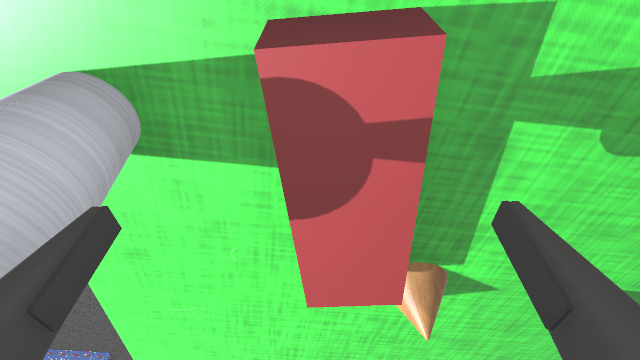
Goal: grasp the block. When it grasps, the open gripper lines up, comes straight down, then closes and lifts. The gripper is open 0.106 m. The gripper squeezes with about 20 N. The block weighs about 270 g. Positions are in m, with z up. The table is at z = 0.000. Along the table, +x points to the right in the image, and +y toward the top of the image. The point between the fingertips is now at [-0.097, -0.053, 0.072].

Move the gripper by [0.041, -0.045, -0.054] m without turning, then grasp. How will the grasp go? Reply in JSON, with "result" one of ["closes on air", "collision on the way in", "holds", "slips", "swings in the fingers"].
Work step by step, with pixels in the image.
Open fingertips: [286, 199] and [502, 197]
Their height above the table: 0.018 m
Way in: clear.
The fingers overlap it by 0.015 m from their tips.
Width at the pads: 0.057 m
Once gripped, the pads press on it head-on.
Weight: about 270 g
Center of mass: [350, 194], 0.002 m horizontally from the middle of where it's gripped
The pads can hold that.
Answer: {"result": "holds"}
